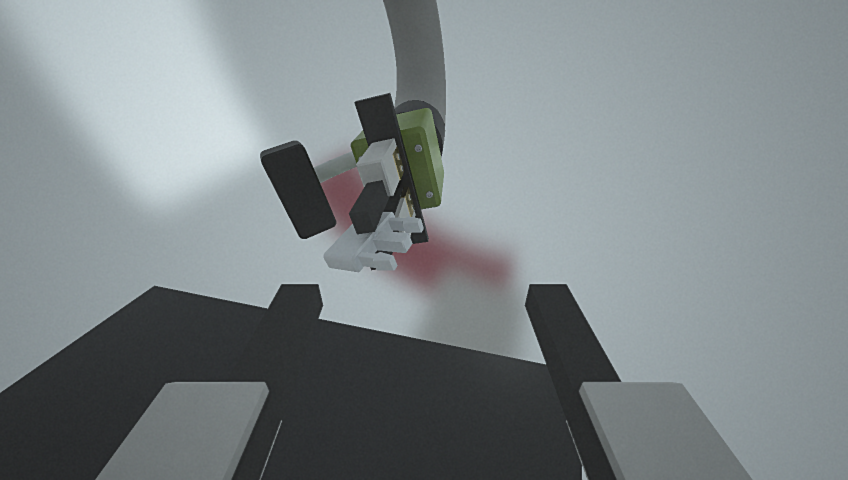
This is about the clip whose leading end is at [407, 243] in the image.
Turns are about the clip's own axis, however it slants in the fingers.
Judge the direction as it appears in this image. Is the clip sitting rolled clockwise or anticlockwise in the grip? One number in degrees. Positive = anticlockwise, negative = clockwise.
4.2
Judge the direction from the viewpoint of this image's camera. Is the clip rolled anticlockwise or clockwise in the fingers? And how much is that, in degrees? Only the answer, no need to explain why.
Anticlockwise, 4.2°
